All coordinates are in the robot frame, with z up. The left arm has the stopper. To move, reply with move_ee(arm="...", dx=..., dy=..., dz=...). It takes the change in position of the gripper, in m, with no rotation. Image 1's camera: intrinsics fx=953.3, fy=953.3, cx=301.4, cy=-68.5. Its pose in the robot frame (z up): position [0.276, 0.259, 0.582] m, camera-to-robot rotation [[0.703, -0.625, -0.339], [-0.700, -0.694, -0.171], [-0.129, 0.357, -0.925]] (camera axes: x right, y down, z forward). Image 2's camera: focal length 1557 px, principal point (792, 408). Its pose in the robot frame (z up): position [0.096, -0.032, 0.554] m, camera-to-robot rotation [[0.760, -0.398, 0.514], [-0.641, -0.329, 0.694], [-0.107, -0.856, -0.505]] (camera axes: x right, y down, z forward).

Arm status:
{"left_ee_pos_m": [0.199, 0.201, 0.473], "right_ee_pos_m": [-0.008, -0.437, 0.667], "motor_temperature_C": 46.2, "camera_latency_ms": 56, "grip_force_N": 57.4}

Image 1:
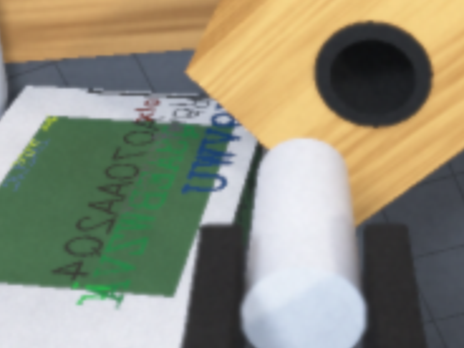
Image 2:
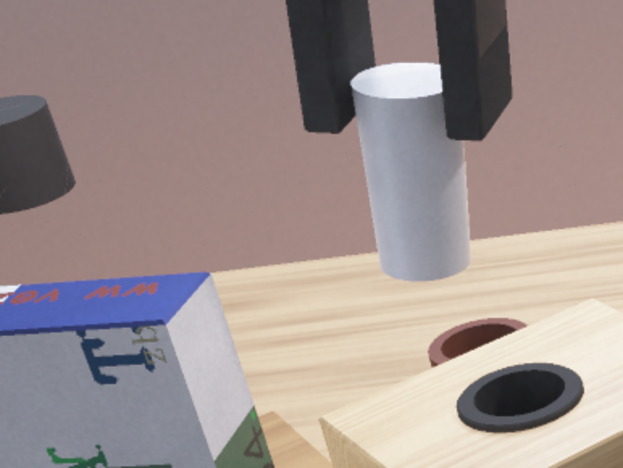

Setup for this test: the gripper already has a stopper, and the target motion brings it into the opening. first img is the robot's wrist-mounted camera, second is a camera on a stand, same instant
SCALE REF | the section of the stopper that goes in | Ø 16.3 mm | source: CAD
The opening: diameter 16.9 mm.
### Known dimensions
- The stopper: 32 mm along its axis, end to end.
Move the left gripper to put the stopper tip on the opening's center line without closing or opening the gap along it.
move_ee(arm="left", dx=0.010, dy=-0.005, dz=0.000)
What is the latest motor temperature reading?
46.2 C
